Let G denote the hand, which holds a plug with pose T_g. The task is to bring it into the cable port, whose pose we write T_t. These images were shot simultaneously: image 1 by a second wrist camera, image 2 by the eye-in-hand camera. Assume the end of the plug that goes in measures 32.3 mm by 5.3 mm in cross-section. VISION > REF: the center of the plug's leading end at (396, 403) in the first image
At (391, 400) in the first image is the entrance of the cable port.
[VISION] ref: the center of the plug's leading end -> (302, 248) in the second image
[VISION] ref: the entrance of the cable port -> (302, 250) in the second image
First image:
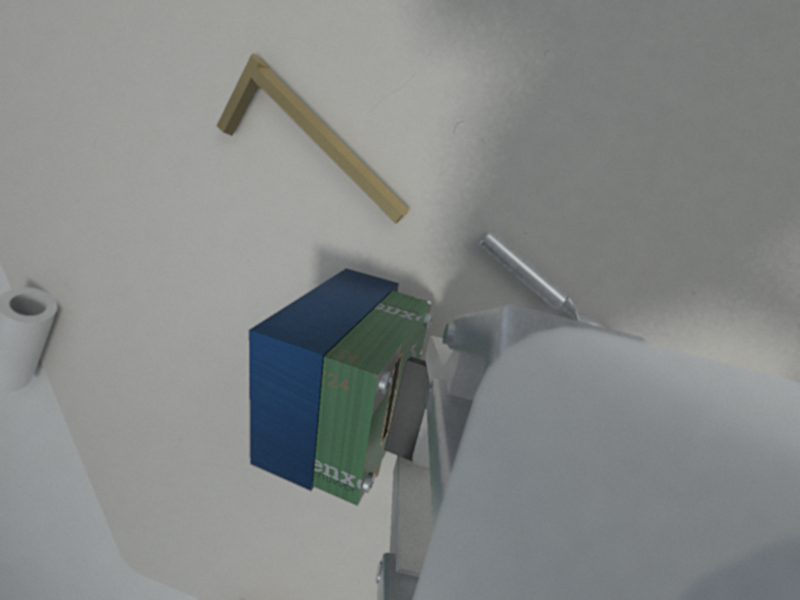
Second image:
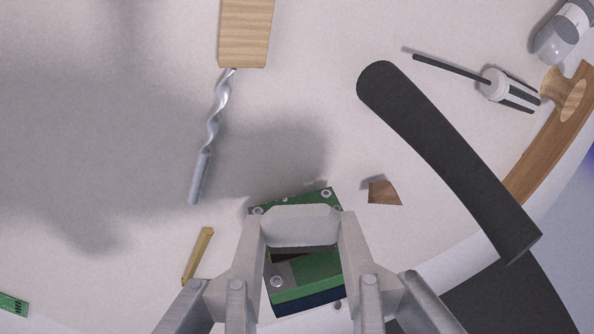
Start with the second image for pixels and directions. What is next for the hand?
Roll the plug 15° anticlockwise, as seen from its back end. Then guide it straight in.
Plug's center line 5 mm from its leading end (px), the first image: (411, 408)
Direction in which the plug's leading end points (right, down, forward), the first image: [-0.93, -0.27, 0.25]
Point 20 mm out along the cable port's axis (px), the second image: (300, 229)
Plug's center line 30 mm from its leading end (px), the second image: (300, 214)
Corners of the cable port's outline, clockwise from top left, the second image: (269, 253), (330, 236), (334, 246), (272, 263)
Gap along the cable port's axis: 2.2 mm
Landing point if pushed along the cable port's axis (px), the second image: (302, 250)
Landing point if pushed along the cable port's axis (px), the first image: (390, 401)

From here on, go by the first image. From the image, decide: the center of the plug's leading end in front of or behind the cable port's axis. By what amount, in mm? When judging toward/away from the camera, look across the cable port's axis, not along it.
In front, 0.2 mm
